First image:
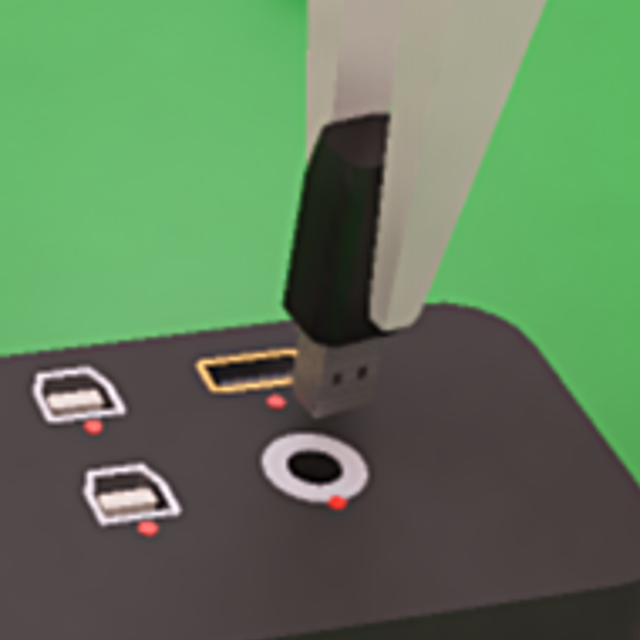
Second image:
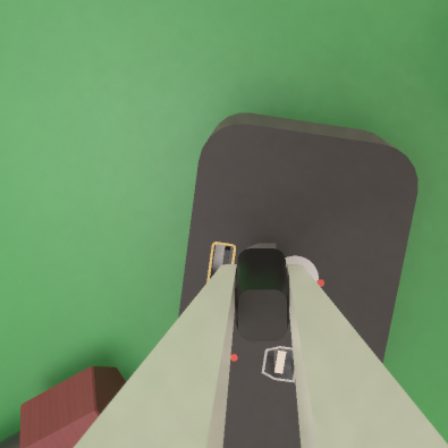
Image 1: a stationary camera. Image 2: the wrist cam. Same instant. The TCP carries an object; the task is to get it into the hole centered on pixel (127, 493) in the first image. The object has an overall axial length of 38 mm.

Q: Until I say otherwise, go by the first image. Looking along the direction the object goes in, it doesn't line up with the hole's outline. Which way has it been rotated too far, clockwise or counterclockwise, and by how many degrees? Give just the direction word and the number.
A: counterclockwise 8
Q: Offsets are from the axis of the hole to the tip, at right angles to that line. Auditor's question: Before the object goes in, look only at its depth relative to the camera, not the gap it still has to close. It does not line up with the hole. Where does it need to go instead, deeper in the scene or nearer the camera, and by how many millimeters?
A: Nearer the camera, 21.5 mm
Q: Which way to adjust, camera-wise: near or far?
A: Near.
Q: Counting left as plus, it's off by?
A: -21.3 mm
